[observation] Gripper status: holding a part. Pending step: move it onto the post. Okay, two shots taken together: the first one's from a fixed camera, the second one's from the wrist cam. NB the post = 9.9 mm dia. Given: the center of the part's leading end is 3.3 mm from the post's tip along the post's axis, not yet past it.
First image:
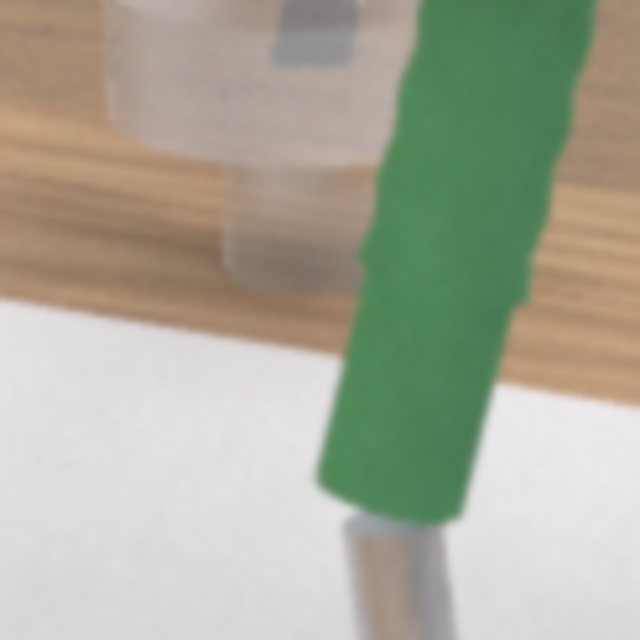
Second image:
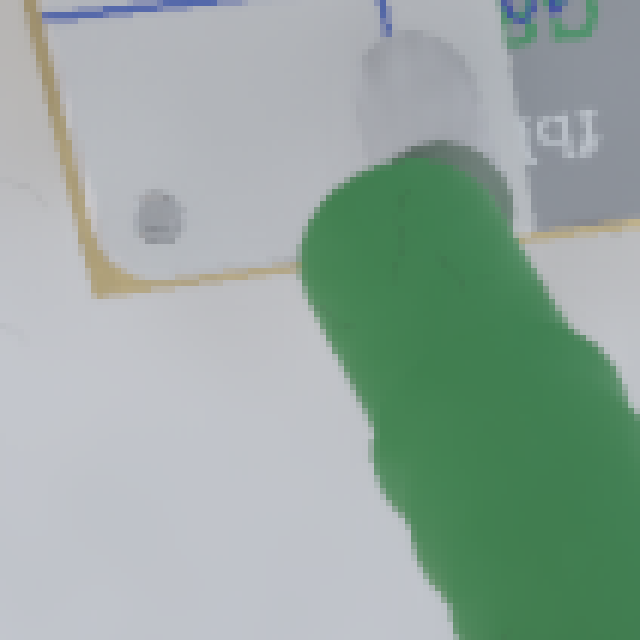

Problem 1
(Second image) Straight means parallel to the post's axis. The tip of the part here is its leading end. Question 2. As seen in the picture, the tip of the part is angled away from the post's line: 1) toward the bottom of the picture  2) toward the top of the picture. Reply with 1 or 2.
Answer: 2

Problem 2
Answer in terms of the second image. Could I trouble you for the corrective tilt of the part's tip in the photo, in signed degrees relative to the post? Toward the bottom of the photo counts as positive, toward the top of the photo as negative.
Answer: +17°

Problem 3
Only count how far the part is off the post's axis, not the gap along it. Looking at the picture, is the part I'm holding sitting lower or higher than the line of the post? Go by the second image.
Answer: lower

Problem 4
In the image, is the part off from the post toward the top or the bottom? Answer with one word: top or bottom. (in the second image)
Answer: bottom

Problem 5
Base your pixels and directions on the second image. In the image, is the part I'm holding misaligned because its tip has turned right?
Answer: No

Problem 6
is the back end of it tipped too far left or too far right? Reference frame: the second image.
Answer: right
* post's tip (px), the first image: [391, 520]
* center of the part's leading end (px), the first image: [387, 498]
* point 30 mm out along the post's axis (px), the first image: [351, 221]
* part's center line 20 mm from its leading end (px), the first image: [436, 300]
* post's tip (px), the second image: [444, 211]
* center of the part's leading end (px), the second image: [402, 252]
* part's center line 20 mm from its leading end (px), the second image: [491, 414]
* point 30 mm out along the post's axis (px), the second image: [475, 337]
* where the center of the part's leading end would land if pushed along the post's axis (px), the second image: [400, 239]
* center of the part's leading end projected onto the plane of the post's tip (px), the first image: [392, 532]

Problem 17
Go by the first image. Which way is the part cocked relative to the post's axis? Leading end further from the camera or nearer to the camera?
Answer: nearer

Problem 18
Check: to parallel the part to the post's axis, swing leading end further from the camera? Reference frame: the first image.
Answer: yes
